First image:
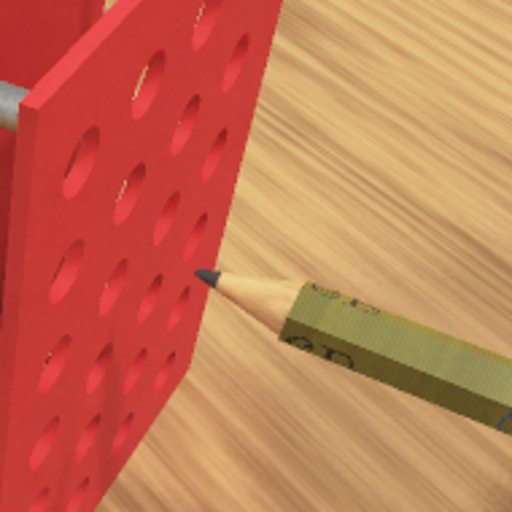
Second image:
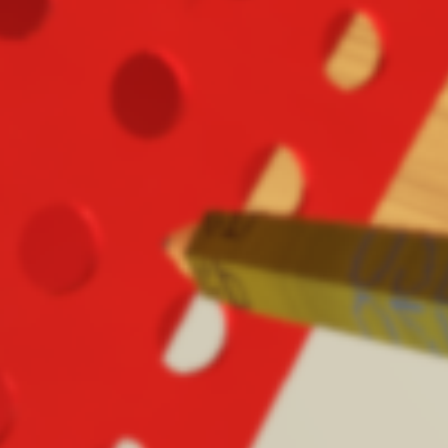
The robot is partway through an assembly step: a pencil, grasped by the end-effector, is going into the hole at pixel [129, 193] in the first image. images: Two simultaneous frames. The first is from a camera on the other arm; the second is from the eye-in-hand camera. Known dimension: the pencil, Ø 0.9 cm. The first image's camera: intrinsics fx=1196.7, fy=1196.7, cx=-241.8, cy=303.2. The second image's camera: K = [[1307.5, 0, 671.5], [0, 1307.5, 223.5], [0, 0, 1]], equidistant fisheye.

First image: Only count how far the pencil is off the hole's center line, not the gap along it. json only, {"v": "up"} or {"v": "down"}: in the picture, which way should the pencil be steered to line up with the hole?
{"v": "up"}
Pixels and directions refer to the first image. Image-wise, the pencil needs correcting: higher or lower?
Higher
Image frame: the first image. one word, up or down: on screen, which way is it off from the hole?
down
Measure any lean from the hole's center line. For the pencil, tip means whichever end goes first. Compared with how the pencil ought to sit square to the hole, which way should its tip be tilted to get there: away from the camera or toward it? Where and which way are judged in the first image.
Away from the camera
